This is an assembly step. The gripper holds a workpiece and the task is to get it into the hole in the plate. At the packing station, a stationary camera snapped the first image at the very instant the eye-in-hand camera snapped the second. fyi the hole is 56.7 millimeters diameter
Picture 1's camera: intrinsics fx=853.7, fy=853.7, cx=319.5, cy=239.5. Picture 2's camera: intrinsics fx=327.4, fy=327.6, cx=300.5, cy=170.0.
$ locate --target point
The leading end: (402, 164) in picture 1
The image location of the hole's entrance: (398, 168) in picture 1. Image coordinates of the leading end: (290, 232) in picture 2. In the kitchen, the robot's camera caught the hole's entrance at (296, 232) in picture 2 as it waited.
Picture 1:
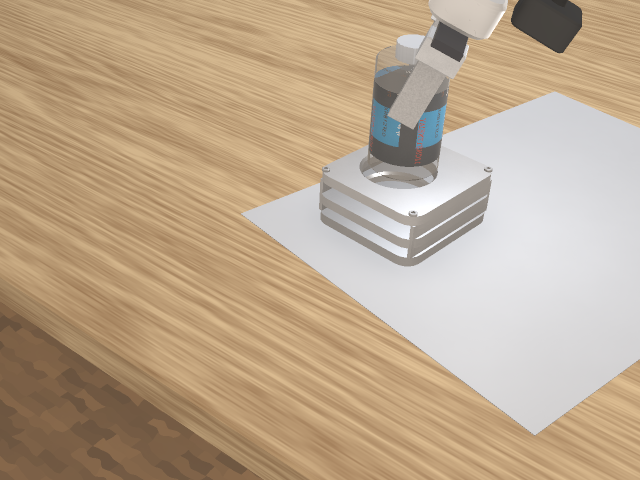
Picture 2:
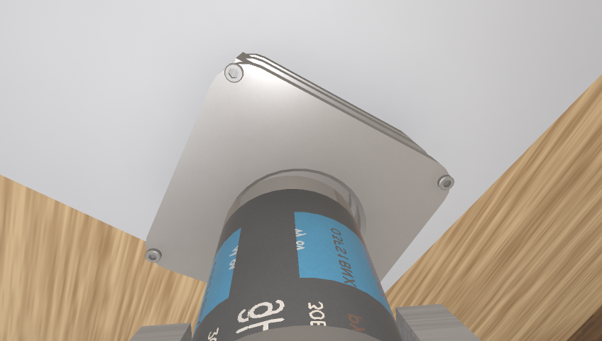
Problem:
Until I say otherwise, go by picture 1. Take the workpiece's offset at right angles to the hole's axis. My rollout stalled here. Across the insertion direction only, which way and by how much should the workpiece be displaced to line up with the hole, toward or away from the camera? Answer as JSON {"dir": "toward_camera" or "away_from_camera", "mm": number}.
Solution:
{"dir": "toward_camera", "mm": 2.7}
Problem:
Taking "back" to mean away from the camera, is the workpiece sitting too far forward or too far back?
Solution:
too far back
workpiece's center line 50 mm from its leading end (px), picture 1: (409, 105)
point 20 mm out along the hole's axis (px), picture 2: (299, 263)
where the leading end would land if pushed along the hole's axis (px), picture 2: (289, 228)
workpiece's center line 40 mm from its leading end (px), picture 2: (294, 308)
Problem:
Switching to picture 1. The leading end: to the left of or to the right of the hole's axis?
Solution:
right
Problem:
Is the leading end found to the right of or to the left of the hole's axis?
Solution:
right
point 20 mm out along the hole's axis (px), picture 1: (401, 145)
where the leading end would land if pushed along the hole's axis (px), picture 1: (402, 167)
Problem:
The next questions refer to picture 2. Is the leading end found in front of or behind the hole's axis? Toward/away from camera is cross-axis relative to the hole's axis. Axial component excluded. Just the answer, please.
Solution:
in front
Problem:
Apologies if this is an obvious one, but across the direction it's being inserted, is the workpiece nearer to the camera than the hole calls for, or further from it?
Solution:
nearer
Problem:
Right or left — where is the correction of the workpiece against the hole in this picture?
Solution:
Right
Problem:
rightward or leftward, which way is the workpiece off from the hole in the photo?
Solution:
leftward
